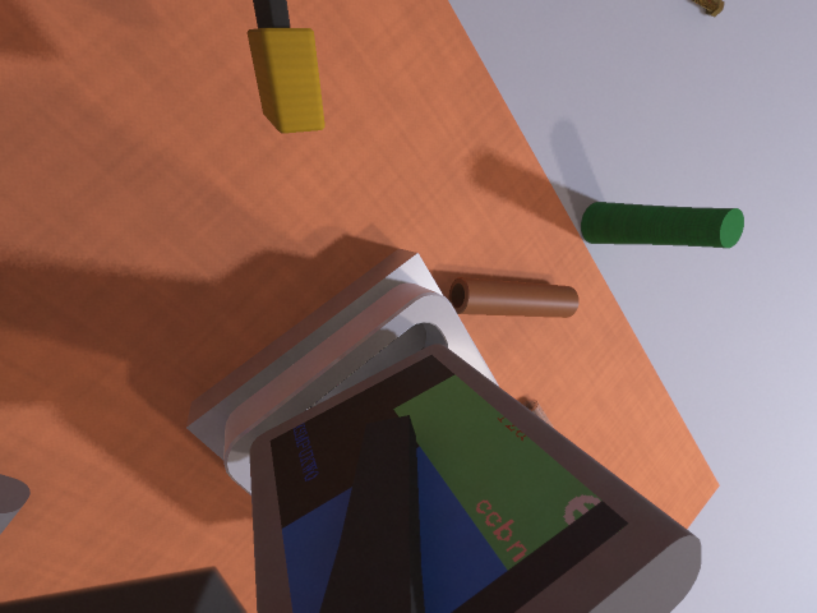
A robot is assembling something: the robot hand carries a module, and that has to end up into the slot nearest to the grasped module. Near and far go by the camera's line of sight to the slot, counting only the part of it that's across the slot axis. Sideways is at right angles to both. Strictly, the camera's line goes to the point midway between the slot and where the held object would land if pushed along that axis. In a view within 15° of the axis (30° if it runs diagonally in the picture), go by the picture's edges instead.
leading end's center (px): (360, 407)
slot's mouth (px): (362, 400)
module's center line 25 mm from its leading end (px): (389, 459)
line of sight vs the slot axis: 31.6°
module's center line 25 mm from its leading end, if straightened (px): (391, 454)
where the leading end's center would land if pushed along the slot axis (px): (351, 393)

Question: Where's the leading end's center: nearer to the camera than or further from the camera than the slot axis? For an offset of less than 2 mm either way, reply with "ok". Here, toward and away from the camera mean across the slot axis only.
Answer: nearer

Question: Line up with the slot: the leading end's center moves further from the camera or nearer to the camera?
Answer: further

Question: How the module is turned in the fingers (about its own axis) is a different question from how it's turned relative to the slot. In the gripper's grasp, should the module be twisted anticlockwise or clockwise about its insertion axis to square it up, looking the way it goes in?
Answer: Clockwise

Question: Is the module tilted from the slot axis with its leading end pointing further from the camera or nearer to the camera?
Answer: nearer

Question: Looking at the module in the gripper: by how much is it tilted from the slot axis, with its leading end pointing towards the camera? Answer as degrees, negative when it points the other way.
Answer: 1.9

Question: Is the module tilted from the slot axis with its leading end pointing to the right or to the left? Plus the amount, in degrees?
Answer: 2.0° right

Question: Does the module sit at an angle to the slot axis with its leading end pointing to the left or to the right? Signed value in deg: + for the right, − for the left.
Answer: 2.0

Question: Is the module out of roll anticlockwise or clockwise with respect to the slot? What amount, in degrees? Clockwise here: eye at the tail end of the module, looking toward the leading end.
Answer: 12.0° clockwise

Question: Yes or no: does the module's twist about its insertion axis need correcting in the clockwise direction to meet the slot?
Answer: No
